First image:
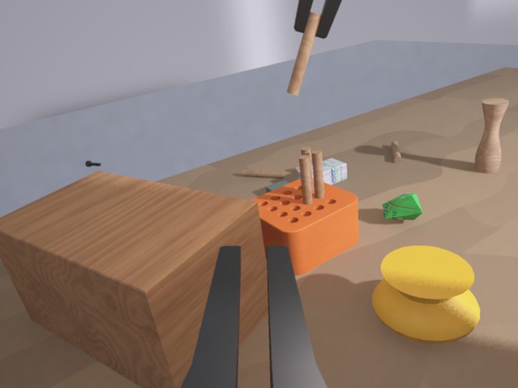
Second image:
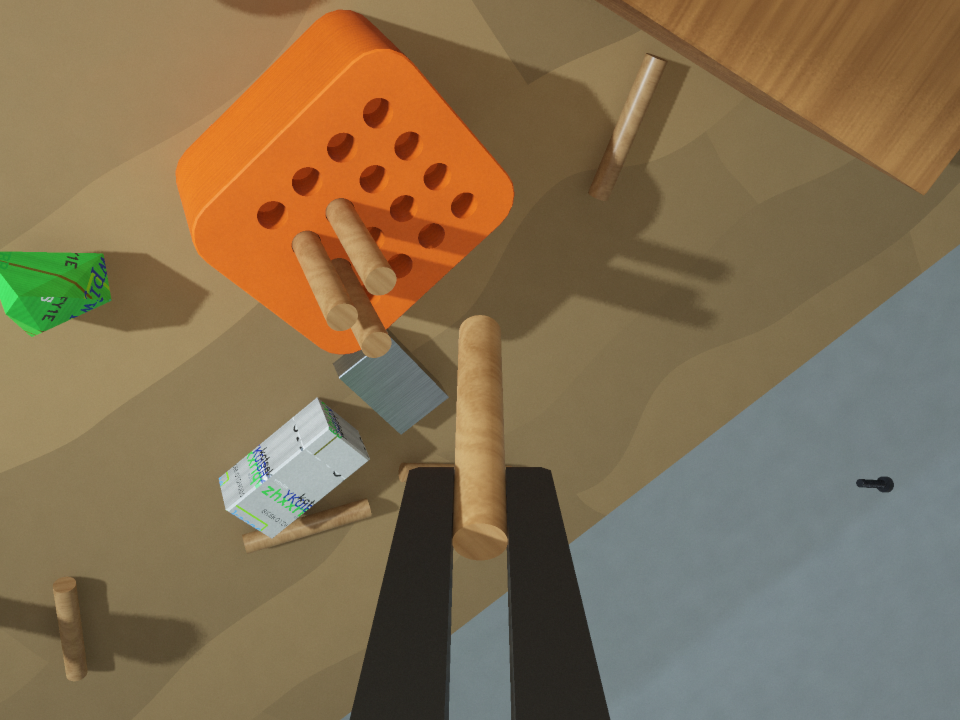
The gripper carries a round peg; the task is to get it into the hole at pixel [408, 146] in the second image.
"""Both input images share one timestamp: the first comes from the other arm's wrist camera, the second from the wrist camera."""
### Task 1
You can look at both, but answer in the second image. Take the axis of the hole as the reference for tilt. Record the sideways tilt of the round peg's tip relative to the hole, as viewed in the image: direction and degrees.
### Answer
Right, 22°
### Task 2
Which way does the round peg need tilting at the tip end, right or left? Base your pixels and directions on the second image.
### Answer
Left
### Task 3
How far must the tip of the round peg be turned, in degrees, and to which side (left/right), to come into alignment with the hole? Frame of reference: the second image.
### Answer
22 degrees, left
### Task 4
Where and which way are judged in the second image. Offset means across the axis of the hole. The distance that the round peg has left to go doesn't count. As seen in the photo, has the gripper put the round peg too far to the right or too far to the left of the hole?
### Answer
It has put it too far to the left.
